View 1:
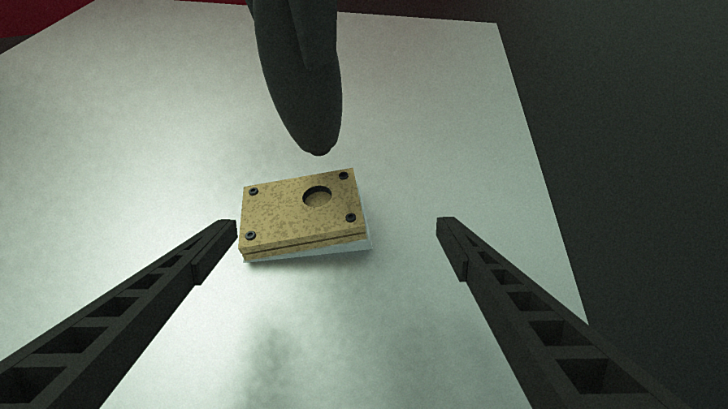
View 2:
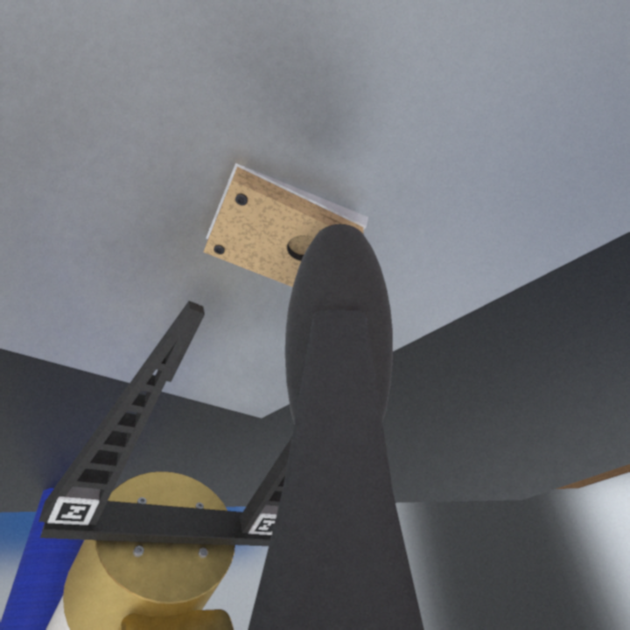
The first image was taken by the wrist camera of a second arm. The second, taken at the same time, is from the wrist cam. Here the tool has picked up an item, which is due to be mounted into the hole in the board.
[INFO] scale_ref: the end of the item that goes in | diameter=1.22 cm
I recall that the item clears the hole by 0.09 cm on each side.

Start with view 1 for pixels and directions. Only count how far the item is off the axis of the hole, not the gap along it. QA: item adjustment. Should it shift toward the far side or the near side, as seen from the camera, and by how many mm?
Near side, 20.7 mm
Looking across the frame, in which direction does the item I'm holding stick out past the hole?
To the right.
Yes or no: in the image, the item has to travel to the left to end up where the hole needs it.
Yes
